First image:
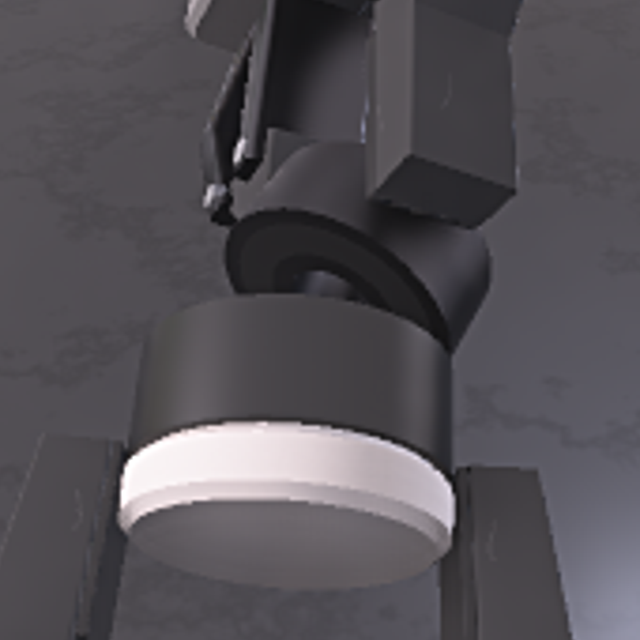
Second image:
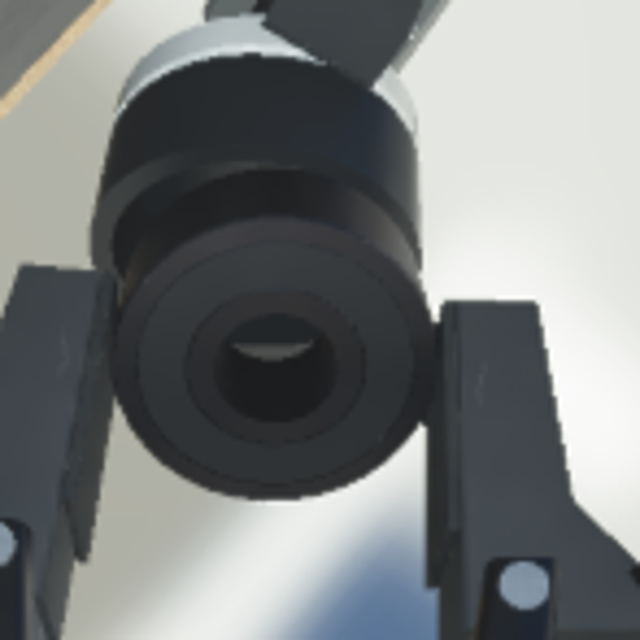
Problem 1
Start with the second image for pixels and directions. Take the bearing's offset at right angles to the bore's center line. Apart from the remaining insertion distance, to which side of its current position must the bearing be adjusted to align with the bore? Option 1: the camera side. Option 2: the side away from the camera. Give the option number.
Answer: 2
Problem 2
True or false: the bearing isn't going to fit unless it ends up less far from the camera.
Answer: False
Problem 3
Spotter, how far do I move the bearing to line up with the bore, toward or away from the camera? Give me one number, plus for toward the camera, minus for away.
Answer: -3.7 mm
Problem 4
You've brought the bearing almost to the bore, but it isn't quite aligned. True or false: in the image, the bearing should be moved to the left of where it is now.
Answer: True
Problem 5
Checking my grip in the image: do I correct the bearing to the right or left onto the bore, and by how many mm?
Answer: Left, 2.7 mm
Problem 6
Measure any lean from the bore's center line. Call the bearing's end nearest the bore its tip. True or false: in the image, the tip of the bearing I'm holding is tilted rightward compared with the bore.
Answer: False
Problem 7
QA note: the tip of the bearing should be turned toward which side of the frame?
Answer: Right
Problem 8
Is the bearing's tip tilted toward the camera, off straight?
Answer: No.
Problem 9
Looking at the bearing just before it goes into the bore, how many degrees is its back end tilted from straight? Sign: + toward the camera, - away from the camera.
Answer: +26°
